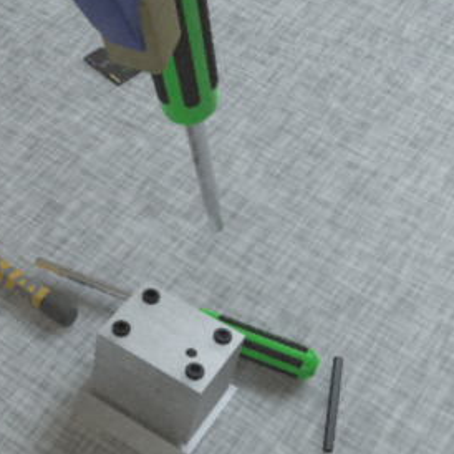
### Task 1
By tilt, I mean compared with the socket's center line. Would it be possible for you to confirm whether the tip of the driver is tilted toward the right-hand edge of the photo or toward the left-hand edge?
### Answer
It is tilted toward the right-hand edge.
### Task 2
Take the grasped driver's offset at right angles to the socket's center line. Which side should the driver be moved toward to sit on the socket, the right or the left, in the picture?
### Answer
right
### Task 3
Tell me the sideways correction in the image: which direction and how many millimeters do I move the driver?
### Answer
Right, 1.6 mm
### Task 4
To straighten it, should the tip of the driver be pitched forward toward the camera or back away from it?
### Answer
The tip should be pitched forward toward the camera.
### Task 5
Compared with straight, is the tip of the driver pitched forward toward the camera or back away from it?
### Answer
The tip is pitched back away from the camera.
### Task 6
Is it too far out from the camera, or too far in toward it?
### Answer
Too far in toward the camera, 1.5 mm.
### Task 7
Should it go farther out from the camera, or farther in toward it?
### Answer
Farther out from the camera, 1.5 mm.
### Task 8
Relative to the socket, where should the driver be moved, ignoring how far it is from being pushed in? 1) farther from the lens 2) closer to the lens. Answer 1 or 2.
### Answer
1
